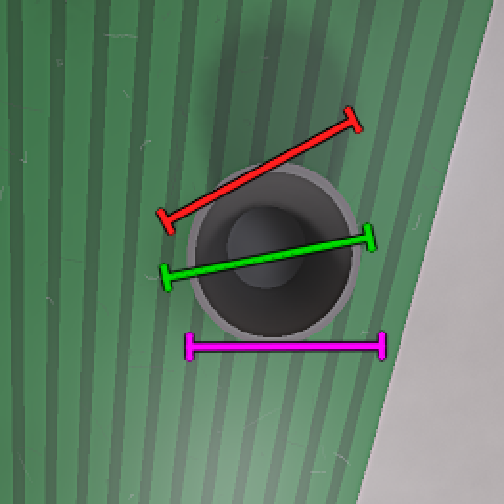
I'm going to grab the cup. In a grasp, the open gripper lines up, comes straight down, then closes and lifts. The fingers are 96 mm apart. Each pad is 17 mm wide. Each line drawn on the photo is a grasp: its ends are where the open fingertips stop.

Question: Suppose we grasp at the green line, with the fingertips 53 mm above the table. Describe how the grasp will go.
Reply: It's held firmly, and lifts cleanly.
